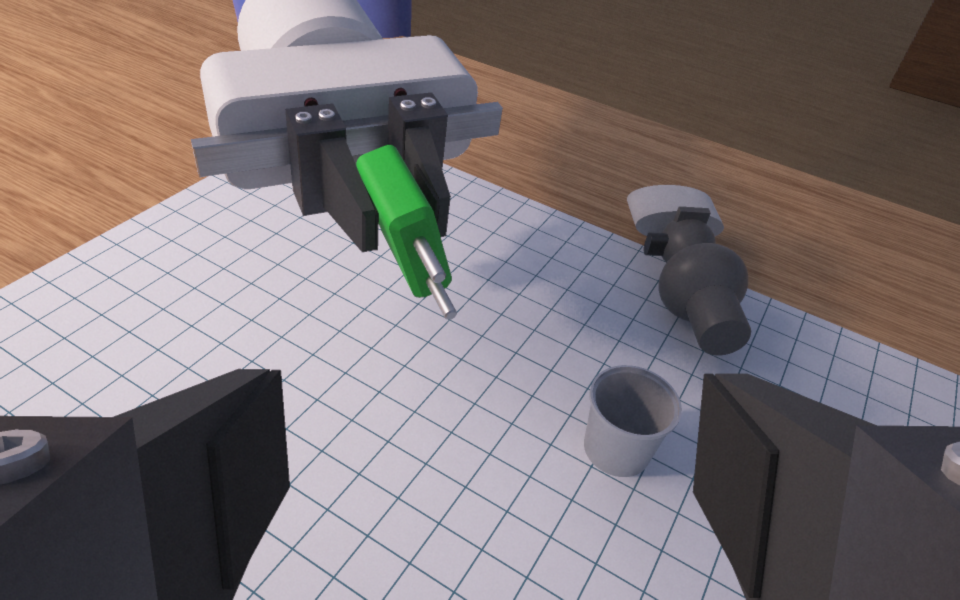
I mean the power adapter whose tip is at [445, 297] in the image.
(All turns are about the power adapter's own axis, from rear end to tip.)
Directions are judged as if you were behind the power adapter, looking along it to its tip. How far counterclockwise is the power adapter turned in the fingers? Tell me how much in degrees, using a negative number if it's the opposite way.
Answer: -16.8
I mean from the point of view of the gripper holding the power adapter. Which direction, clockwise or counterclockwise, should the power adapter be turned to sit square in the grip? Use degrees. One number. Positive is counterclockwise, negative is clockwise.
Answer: 16.8
